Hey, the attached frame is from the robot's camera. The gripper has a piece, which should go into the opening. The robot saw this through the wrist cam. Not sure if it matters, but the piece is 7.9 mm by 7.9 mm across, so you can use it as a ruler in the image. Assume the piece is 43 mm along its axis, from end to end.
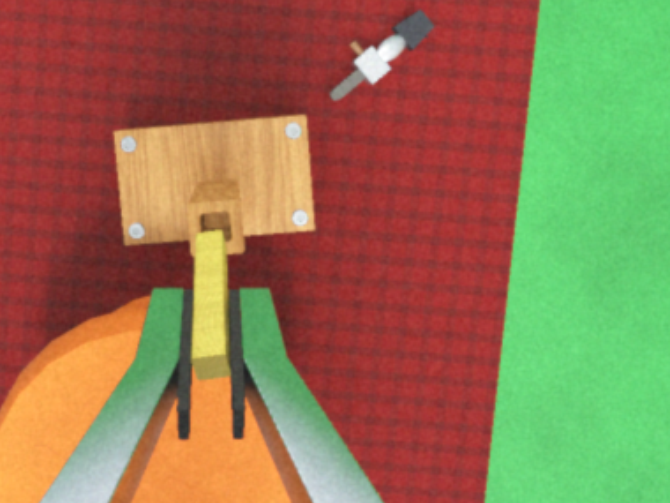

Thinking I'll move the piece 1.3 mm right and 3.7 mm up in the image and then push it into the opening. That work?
No. Tilt the piece's tail end 25.7 deg up in the image, pivoting on its leading end. Turn it 6.1 deg clockwise, as seen from its tail end. Then make that move, and guide it straight in.

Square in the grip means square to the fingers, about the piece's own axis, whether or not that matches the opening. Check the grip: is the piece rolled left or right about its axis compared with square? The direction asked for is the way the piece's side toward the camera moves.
Left

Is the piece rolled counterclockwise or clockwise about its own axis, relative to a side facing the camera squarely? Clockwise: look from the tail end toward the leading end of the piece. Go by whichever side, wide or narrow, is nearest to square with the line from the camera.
Counterclockwise

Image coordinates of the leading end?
[211, 242]

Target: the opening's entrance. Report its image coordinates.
[215, 228]

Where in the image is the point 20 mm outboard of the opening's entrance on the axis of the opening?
[213, 245]

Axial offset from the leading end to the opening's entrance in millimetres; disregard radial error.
Can't tell exactly when looking along the axis: about 0 to 11 mm. A side view would settle it.

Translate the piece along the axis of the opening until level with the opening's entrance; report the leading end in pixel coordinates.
[211, 240]

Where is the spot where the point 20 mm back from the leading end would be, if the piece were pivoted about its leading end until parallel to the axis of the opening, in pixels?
[208, 261]
